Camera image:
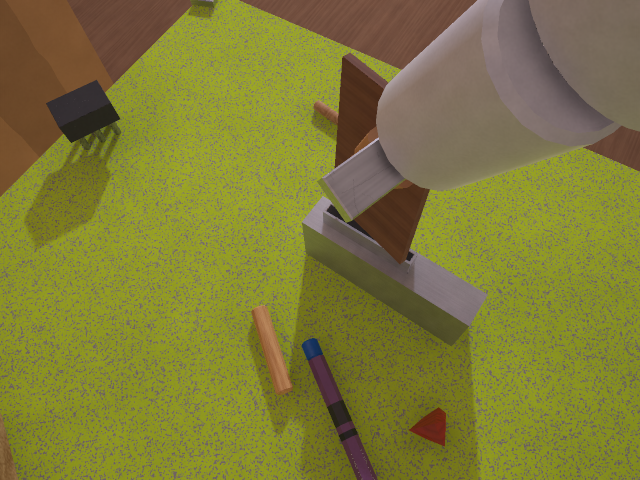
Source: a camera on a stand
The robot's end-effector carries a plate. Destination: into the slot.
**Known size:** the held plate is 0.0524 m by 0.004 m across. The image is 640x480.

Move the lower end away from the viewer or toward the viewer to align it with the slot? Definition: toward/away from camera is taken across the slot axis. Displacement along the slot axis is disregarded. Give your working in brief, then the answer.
Lower end at [367, 228], slot at [369, 231]
Gap along the axis ≈ 6.3 mm
Pushed straight in, it lands at [367, 233]
Its miss has a component of 2.2 px toward the viewer
Scale that way ≈ 1.67 px/mm
Offset = 2.2 / 1.67 = 1.3 mm
=> away
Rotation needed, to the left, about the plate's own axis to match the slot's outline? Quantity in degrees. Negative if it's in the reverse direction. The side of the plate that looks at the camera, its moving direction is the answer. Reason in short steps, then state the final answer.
Across its lower end, its midline runs from [335, 197] to [402, 262]
Matched to the slot, that would run from [326, 204] to [410, 254]
So it's rolled about 15° to the left
=> -15
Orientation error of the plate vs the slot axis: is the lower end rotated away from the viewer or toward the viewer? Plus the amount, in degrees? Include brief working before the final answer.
If it were straight, the plate would be seen about 27° from end-on
It's seen about 33° from end-on
Its rear end leans 33 - 27 = 6° away from the viewer, so its lower end points toward the viewer
=> 6 degrees toward
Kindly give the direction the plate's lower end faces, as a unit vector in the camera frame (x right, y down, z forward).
[-0.03, 0.52, 0.86]
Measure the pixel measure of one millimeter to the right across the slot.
1.9
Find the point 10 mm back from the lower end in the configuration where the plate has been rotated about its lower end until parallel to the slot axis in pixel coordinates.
[368, 219]
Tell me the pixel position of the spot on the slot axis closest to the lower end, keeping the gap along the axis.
[369, 226]
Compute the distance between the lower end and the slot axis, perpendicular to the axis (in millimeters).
1.6
